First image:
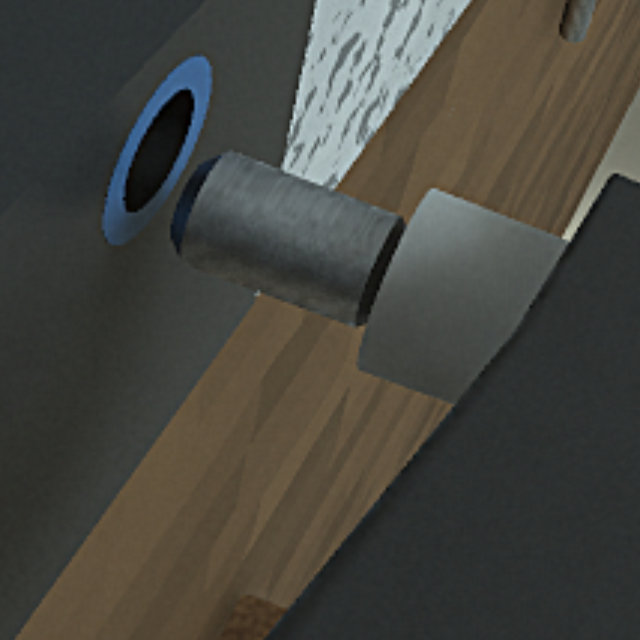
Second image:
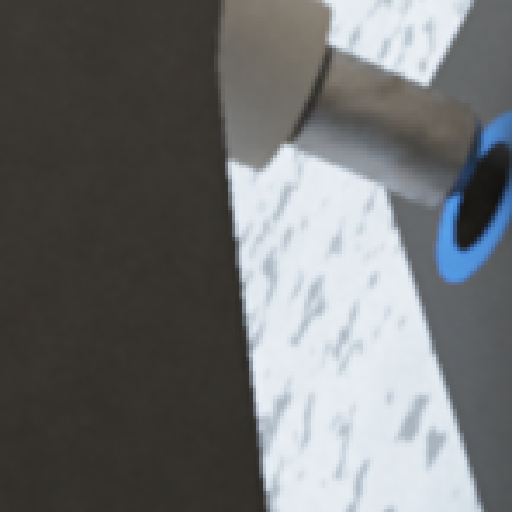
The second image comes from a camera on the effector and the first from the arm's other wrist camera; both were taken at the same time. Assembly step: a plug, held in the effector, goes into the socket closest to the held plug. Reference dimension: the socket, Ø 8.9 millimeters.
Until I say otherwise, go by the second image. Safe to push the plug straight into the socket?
No. Tilt the plug's tail end 3° closer to the camera, pivoting on its tip. Move the plug 1.8 mm down in the image and 1.7 mm farther from the camera. Then guide it straight in.
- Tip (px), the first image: [190, 201]
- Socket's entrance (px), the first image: [158, 150]
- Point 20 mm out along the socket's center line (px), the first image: [449, 274]
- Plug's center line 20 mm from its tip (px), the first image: [482, 310]
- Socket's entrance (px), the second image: [482, 196]
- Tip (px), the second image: [464, 162]
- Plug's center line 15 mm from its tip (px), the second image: [281, 82]
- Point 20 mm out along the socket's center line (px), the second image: [242, 92]
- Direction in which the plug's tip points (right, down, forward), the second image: [0.90, 0.41, 0.12]
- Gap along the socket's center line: 2.9 mm
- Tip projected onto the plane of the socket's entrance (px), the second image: [498, 176]
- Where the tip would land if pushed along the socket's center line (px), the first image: [148, 183]

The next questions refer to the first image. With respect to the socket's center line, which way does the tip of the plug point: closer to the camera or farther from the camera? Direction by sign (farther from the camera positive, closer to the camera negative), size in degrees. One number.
-1
